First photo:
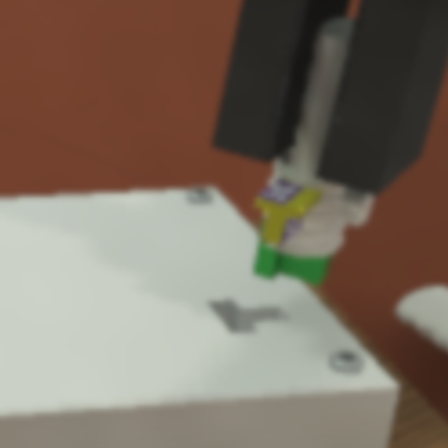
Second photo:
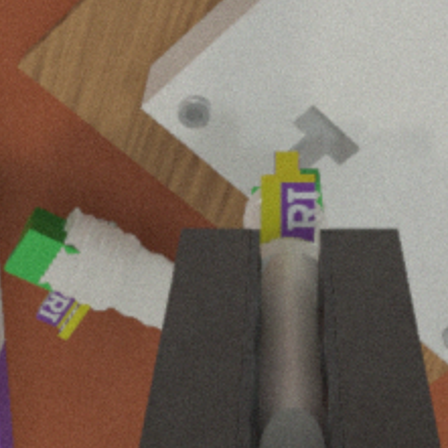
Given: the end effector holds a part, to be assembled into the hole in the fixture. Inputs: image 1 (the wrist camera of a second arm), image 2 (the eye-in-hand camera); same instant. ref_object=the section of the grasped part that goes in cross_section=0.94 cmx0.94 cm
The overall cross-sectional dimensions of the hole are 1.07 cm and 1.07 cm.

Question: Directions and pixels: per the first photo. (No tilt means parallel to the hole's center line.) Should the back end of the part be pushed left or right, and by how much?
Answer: Left, 3°
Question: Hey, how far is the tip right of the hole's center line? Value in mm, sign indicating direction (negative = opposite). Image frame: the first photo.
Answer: 4.9
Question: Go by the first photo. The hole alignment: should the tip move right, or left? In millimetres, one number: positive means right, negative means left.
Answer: -4.9
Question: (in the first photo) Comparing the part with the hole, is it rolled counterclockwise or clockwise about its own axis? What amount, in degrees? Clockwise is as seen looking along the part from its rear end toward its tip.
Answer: clockwise, 43°
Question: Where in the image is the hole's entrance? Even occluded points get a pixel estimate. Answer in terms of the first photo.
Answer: (252, 314)
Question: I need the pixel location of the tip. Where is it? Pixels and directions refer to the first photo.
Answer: (293, 273)
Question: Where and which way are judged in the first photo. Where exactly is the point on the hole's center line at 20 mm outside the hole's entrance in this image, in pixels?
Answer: (270, 193)
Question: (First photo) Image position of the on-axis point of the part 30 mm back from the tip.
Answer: (335, 82)
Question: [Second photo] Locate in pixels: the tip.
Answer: (285, 195)
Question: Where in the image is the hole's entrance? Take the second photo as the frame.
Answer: (311, 149)
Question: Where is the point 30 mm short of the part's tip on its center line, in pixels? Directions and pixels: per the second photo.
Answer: (290, 382)
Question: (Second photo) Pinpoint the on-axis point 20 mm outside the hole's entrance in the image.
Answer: (326, 240)
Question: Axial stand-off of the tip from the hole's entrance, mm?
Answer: 7.2 mm
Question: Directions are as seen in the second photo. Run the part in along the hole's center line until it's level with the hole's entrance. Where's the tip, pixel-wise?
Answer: (282, 165)
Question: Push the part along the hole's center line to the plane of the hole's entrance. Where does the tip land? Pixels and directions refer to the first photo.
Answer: (286, 315)
